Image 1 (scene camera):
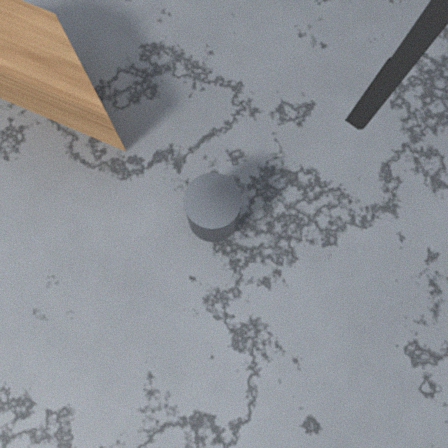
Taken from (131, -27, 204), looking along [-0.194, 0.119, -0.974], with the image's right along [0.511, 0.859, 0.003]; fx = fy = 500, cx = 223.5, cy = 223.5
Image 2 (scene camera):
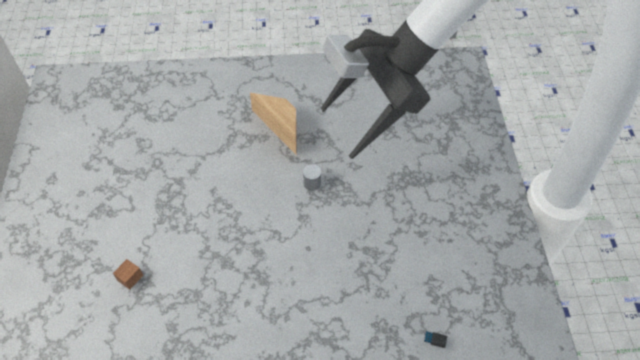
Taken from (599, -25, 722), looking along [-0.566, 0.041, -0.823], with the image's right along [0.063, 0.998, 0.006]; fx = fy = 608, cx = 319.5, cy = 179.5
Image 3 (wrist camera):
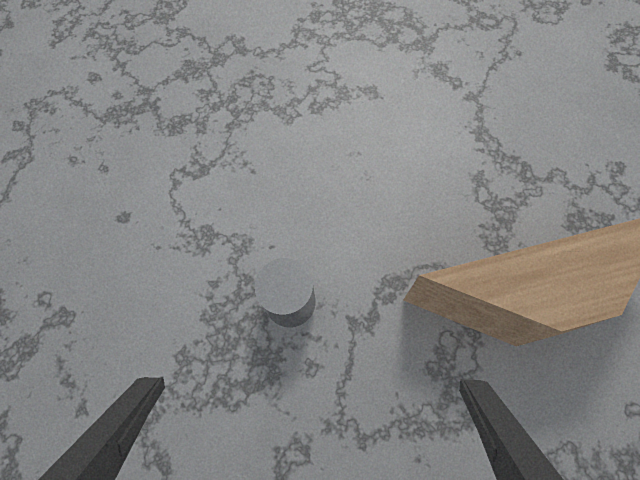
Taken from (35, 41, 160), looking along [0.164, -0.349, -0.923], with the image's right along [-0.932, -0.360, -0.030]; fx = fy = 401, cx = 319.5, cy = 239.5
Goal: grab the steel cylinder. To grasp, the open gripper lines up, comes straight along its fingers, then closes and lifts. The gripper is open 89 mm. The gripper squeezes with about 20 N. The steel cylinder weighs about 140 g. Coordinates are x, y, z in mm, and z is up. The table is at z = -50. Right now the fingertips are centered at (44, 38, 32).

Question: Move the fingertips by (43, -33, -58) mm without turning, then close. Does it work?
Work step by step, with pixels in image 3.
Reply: Open fingertips: (167, 287) and (350, 287)
Their height above the table: 24 mm
Way in: clear.
The fingers overlap it by 12 mm from their tips.
Width at the pads: 26 mm
Once gripped, the pads press on it head-on.
Weight: about 140 g
Center of mass: (287, 294)
The pads can hold that.
Answer: Yes.

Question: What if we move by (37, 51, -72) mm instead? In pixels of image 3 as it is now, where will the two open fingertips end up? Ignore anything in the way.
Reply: (97, 474) and (298, 478)

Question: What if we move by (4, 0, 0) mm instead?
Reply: (151, 376) and (444, 379)

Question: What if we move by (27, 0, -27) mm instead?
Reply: (129, 358) and (366, 360)
